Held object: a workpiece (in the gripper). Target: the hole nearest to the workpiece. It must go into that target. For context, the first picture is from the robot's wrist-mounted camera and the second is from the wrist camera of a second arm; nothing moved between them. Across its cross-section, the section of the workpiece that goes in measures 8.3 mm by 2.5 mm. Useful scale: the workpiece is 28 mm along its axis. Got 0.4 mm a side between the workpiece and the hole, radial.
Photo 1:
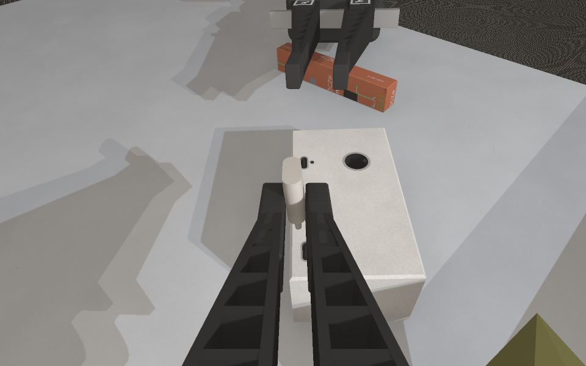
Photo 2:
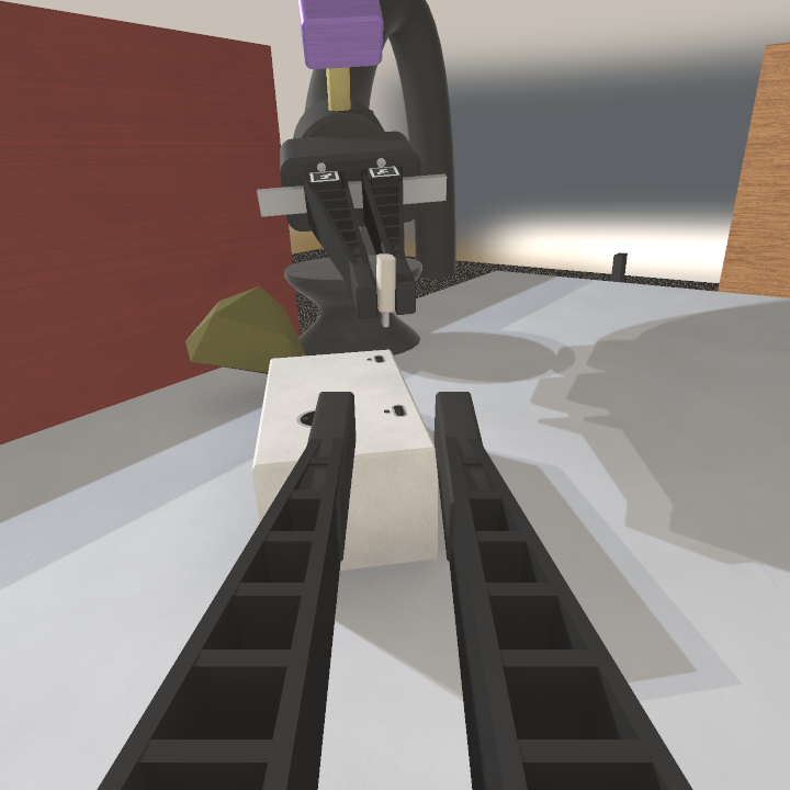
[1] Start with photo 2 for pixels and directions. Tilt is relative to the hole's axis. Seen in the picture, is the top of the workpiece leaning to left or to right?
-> right

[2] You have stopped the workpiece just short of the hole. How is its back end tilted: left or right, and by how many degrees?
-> Right, 3°

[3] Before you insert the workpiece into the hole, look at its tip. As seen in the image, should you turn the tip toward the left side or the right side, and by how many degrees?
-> The right side, 3 degrees

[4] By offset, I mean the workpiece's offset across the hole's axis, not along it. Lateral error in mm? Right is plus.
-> 3.1 mm

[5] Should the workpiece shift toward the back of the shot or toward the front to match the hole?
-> Toward the back
